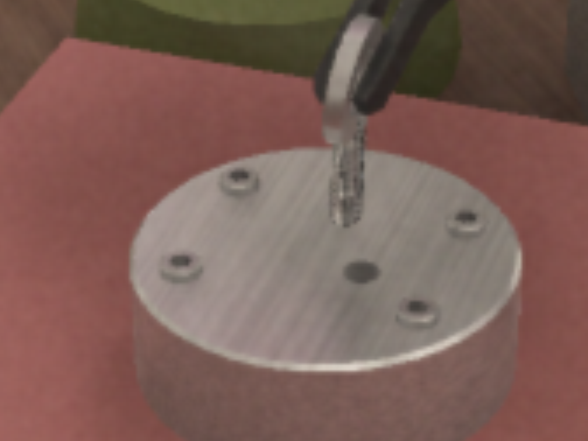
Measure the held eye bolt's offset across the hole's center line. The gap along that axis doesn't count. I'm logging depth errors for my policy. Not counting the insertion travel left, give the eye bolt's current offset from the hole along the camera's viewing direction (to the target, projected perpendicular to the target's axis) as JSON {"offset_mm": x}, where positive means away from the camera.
{"offset_mm": 6.0}

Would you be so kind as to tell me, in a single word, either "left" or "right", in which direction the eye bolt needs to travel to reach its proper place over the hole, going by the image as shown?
right

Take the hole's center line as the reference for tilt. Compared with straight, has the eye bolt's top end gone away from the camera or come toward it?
Toward

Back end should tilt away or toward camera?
away

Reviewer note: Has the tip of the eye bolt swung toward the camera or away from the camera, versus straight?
The tip has swung 18° away from the camera.

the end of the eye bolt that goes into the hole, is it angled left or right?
left

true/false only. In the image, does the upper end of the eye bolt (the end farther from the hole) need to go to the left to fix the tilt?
true

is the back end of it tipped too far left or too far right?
right
